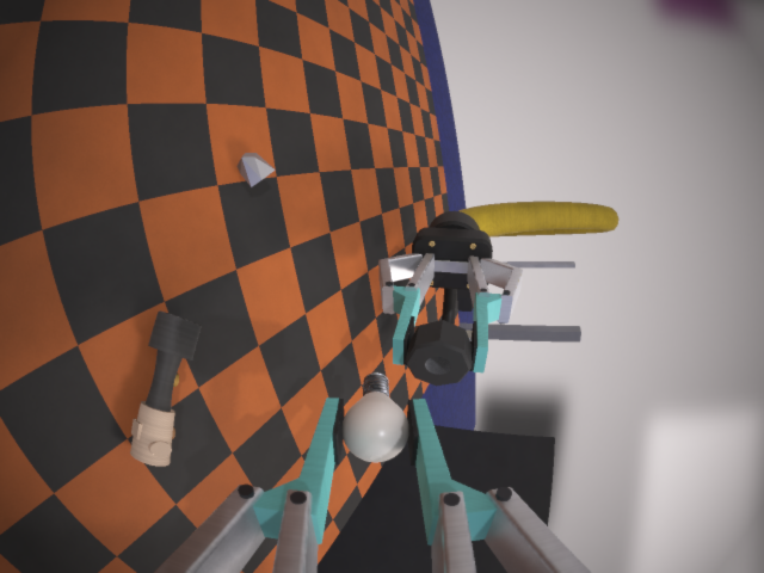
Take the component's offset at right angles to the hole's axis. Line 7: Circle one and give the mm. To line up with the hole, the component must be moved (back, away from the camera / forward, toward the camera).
Forward, toward the camera, 5.2 mm
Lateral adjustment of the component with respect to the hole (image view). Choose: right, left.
Right
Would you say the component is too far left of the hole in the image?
Yes
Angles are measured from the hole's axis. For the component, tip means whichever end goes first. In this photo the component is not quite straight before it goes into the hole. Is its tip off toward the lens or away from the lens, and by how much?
Away from the lens, 5°
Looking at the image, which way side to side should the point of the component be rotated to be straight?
Right
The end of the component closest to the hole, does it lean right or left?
It leans left.
